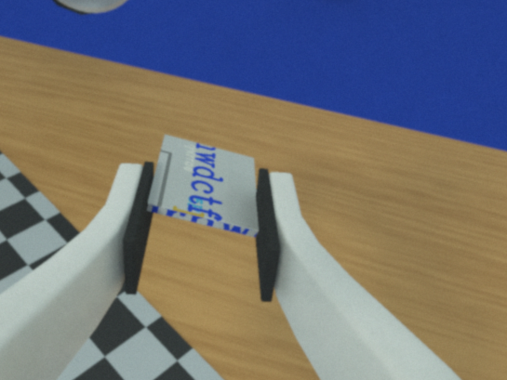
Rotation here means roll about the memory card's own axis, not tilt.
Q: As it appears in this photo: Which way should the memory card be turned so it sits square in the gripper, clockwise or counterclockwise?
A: Counterclockwise
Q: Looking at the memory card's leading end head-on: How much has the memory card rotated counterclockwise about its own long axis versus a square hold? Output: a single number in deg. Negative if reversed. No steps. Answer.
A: 12
